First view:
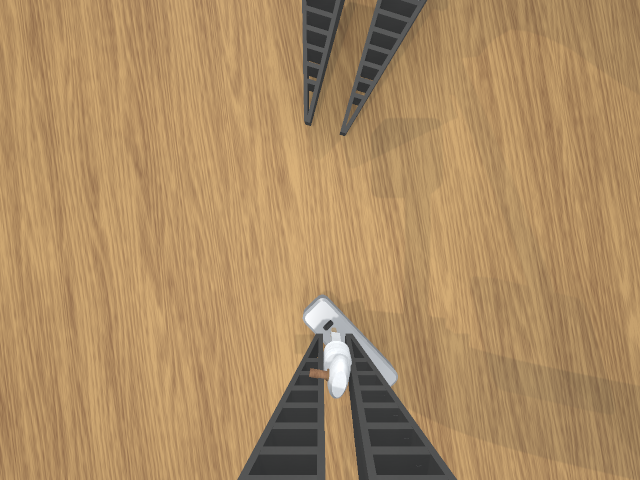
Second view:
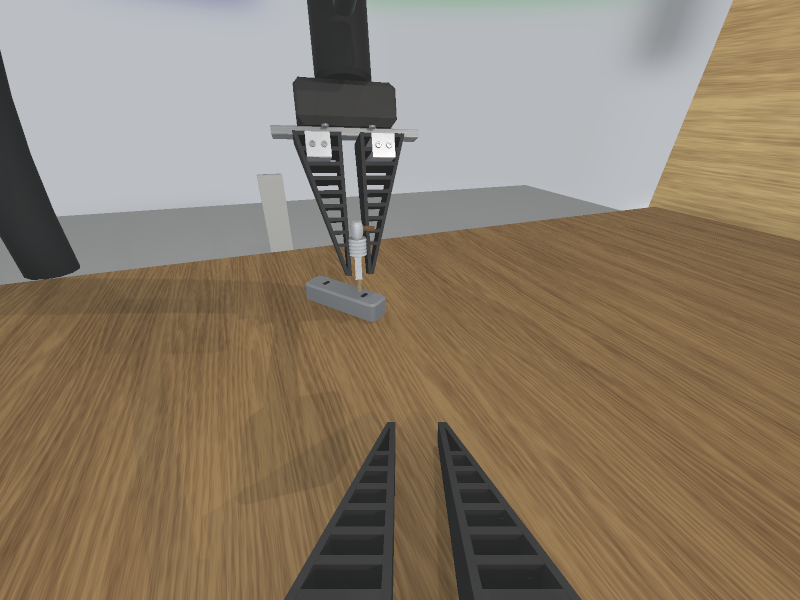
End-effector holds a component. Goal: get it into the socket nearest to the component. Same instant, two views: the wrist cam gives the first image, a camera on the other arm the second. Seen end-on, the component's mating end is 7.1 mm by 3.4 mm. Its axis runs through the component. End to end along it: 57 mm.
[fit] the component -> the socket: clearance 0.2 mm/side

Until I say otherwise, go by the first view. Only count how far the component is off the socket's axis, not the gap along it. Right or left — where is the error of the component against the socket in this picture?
Right
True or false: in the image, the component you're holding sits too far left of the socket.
False
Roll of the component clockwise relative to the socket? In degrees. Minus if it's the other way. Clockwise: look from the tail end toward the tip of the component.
-36.1
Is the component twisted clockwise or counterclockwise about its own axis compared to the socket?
counterclockwise
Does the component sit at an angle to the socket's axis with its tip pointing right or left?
right
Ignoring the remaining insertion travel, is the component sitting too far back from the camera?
Yes.
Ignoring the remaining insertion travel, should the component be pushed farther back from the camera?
No.
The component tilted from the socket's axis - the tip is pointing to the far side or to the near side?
near side
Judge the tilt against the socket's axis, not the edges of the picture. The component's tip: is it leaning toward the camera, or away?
toward
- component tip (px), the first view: [333, 332]
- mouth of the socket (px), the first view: [328, 325]
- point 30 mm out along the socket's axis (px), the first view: [330, 340]
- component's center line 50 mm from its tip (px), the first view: [338, 376]
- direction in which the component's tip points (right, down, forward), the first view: [0.00, -0.08, 1.00]
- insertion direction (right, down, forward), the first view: [-0.01, 0.03, 1.00]
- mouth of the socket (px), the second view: [364, 295]
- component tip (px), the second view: [359, 290]
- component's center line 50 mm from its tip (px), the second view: [356, 230]
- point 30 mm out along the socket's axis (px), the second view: [363, 261]
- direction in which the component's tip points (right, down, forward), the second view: [-0.01, 0.91, 0.42]
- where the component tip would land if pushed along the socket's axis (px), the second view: [359, 293]
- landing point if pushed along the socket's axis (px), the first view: [333, 331]
